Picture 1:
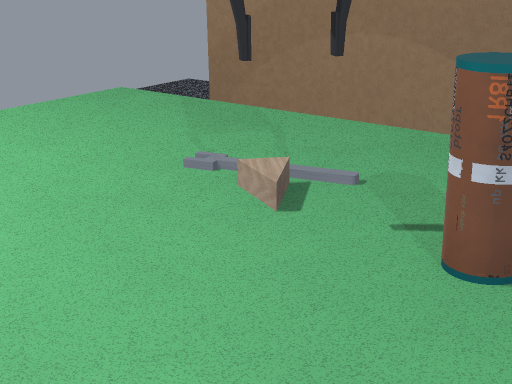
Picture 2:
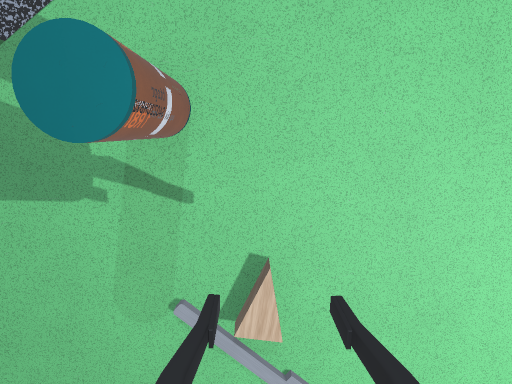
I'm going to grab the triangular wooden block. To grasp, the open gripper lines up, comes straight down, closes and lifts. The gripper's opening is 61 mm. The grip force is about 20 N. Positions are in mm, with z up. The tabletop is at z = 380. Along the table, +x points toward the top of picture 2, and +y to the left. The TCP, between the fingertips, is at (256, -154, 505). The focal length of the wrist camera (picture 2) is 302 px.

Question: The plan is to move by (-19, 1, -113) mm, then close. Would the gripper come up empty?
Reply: Yes.

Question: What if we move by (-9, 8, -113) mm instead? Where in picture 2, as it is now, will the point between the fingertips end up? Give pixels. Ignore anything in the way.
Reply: (257, 244)

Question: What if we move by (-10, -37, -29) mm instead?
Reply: (327, 292)

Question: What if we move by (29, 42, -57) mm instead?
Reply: (211, 222)

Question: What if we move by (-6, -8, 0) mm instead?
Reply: (289, 313)
